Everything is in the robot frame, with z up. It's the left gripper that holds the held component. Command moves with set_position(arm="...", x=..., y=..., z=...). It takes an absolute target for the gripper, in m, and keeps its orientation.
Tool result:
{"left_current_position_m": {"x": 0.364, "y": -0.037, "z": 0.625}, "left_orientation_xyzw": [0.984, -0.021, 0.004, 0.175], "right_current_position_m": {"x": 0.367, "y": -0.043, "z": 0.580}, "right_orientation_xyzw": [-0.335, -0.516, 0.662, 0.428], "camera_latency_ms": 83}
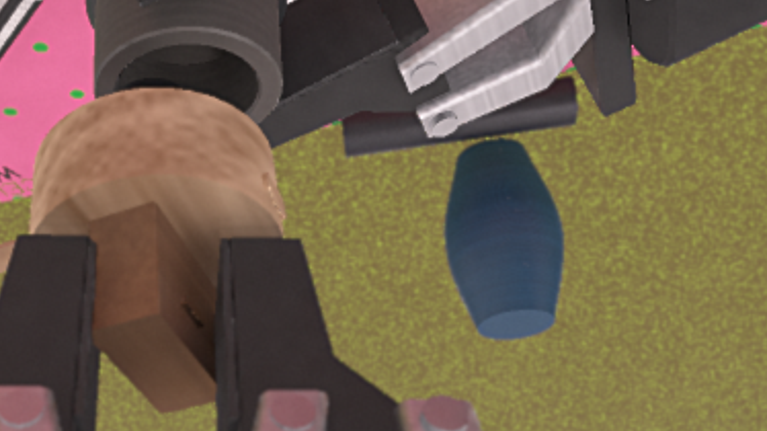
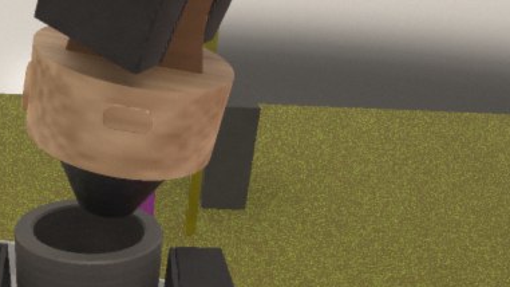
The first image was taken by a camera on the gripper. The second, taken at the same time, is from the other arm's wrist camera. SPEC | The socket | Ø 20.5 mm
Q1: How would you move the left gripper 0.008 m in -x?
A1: set_position(arm="left", x=0.356, y=-0.037, z=0.625)
